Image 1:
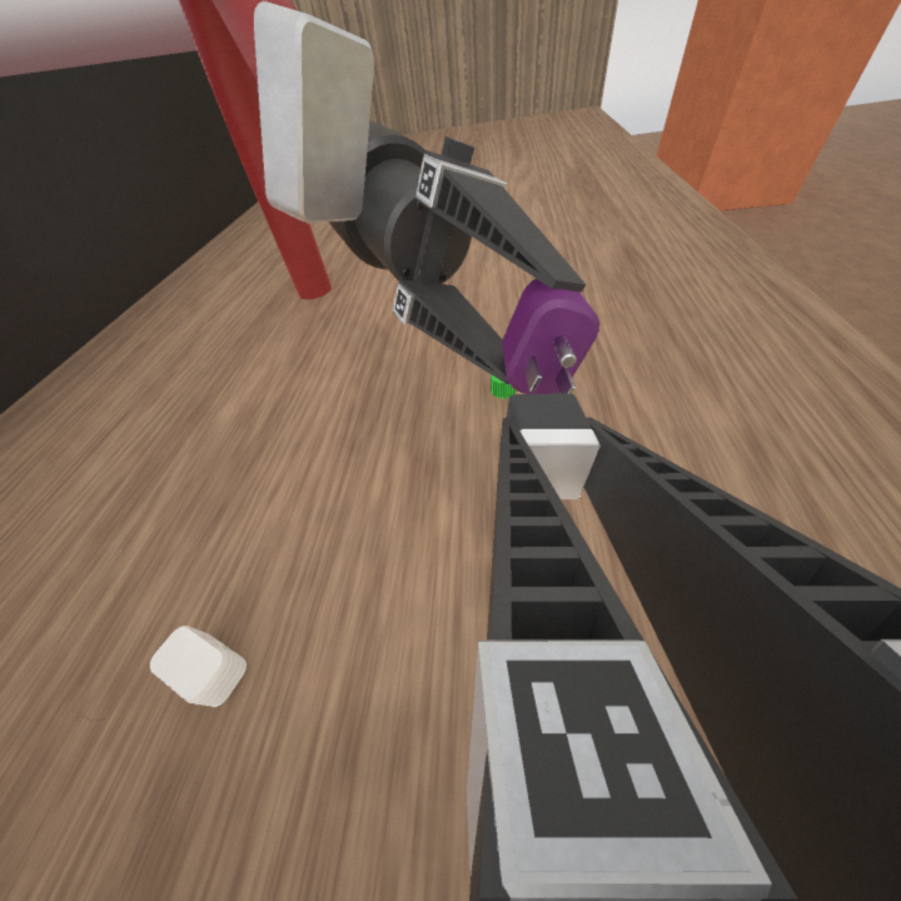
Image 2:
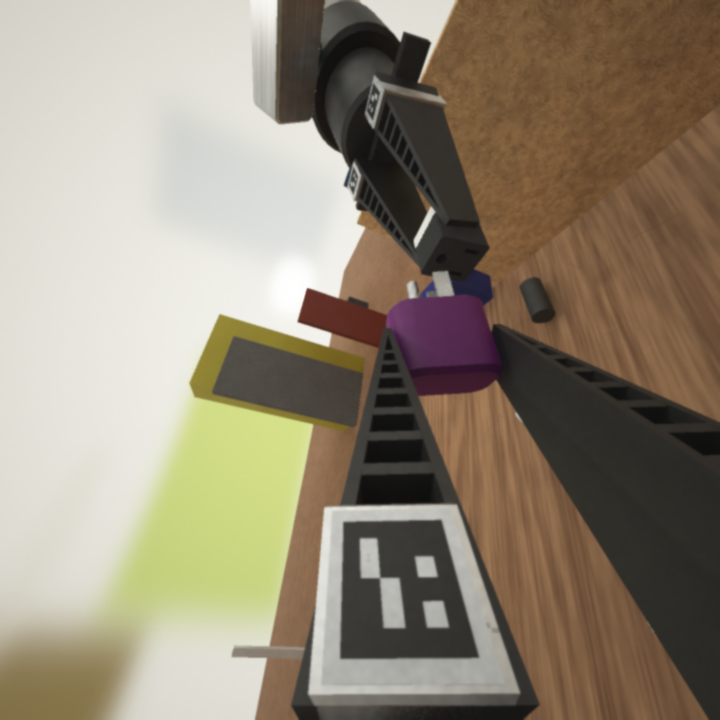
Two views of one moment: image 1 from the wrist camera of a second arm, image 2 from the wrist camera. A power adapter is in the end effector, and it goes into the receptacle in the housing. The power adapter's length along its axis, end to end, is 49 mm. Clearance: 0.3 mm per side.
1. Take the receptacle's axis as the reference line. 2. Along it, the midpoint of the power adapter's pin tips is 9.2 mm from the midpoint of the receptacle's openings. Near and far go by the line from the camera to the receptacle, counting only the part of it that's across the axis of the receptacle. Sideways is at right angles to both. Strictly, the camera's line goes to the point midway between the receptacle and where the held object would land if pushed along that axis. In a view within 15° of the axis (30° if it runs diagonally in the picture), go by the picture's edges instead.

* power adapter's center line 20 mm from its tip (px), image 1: (550, 351)
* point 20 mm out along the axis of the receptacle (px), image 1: (526, 390)
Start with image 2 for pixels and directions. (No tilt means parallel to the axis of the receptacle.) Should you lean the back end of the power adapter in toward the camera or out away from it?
toward
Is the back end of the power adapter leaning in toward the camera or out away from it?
away
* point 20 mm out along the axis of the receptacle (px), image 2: (464, 293)
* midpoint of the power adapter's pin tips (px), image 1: (560, 377)
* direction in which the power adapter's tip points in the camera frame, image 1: [-0.07, 0.64, -0.77]
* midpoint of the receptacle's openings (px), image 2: (453, 261)
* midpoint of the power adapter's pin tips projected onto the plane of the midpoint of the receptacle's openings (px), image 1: (567, 392)
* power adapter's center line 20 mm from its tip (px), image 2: (432, 319)
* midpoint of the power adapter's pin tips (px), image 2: (424, 283)
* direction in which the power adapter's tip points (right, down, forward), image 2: [-0.05, -0.89, 0.45]
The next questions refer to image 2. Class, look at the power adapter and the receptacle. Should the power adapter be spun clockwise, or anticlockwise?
clockwise
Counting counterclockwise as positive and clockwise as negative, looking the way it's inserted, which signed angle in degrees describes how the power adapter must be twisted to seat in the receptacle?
-16°
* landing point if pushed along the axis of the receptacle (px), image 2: (421, 269)
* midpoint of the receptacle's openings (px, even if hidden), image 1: (536, 423)
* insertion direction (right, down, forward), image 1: [0.00, 0.67, -0.74]
